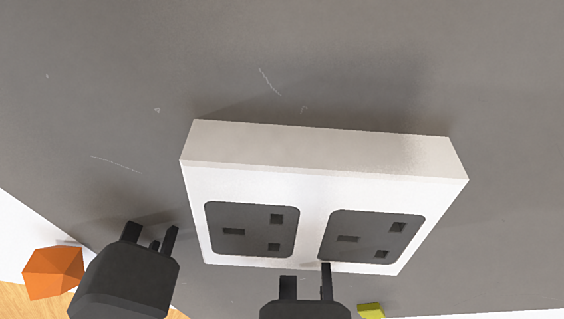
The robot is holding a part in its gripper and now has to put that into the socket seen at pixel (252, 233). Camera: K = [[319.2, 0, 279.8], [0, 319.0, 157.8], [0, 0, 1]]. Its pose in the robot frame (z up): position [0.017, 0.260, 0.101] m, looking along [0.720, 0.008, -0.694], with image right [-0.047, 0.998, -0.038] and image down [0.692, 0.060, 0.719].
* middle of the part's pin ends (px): (304, 277)
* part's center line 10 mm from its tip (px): (304, 298)
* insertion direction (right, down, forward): [0.04, -0.72, 0.69]
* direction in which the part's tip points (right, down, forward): [0.04, -0.67, 0.74]
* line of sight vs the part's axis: 62 degrees
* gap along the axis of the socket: 4 mm
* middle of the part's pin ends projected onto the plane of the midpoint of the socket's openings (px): (304, 268)
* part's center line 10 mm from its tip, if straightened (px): (304, 298)
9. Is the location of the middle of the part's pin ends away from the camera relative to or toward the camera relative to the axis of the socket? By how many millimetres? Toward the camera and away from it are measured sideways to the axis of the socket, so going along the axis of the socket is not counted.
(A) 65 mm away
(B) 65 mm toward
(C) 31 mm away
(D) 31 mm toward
C
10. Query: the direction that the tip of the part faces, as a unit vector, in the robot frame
[0.07, 0.01, -1.00]
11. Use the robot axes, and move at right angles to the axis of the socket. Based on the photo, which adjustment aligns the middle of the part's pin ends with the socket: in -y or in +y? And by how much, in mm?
24 mm -y
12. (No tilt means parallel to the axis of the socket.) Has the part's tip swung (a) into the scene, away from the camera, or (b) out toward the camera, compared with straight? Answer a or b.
a
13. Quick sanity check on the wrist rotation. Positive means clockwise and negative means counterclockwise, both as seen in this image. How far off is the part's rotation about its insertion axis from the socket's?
-7°
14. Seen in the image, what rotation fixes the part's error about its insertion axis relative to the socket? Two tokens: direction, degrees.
clockwise 7
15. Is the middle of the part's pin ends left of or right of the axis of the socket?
right
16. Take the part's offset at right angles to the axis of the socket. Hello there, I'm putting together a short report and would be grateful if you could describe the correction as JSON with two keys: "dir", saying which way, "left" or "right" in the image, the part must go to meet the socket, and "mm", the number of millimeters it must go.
{"dir": "left", "mm": 24}
